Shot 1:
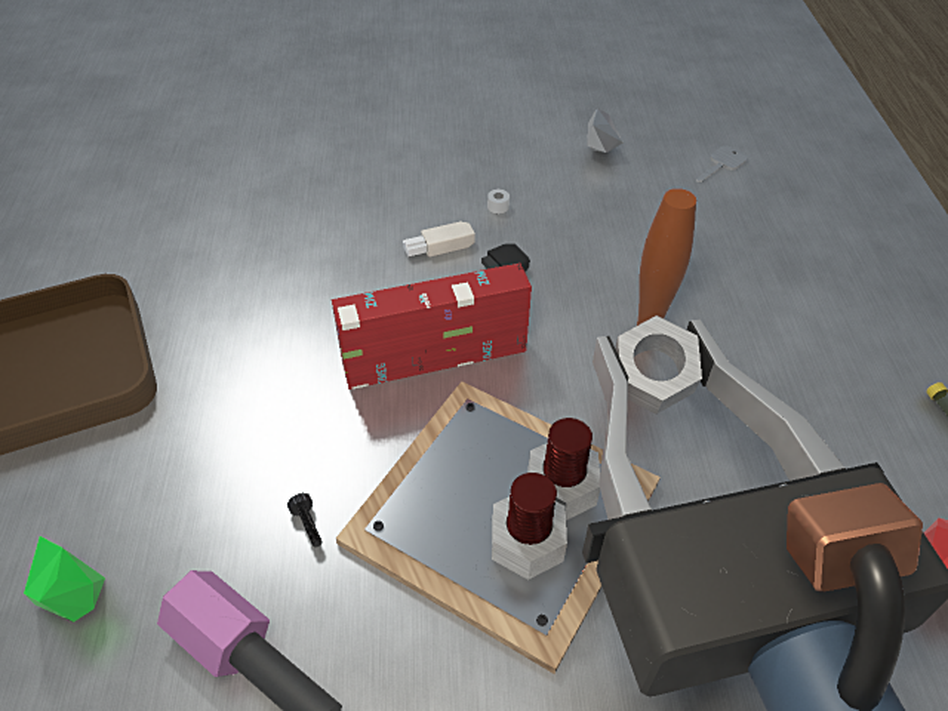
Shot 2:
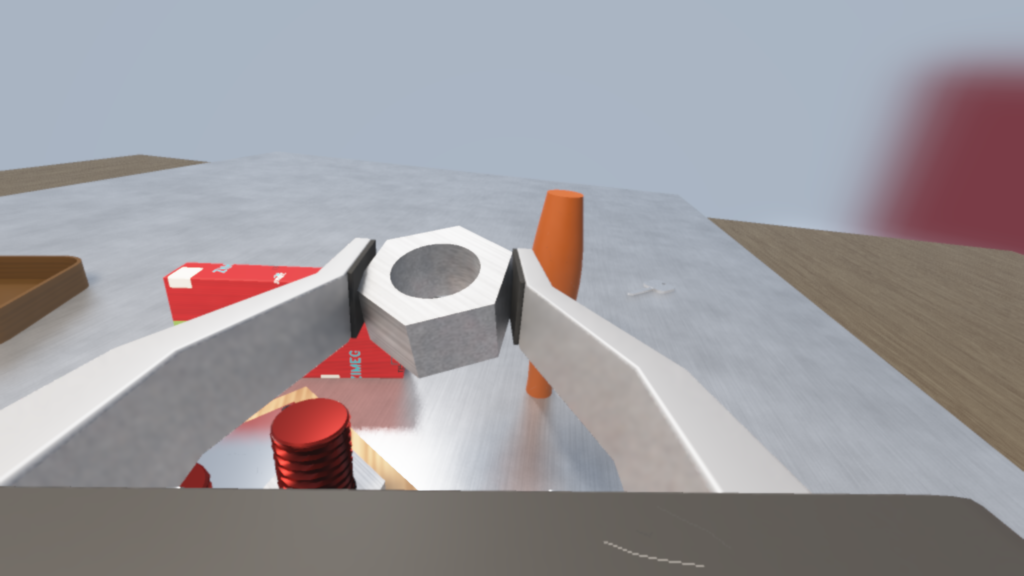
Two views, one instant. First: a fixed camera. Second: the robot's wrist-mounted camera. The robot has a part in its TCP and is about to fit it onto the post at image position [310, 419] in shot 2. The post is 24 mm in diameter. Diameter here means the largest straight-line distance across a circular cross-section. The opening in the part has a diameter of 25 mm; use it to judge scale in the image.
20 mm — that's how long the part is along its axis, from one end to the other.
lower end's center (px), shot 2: (444, 322)
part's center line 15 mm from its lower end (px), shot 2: (438, 284)
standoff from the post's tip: 35.3 mm
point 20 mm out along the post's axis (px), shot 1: (574, 411)
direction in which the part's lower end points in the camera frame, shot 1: [0.05, 0.39, 0.92]
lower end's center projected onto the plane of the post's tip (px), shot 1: (641, 414)
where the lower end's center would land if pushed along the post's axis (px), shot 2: (441, 415)
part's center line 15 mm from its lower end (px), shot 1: (657, 361)
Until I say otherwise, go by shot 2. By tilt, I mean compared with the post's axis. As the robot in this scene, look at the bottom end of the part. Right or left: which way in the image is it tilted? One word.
right
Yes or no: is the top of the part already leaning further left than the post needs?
yes
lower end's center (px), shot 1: (653, 372)
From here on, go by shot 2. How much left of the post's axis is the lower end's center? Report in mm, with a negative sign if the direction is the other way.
-41.0
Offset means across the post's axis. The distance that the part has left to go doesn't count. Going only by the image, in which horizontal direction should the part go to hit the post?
Leftward
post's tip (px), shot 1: (570, 434)
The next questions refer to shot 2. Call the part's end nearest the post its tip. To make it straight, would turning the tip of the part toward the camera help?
Yes
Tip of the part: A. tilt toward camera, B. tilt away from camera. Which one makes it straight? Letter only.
A
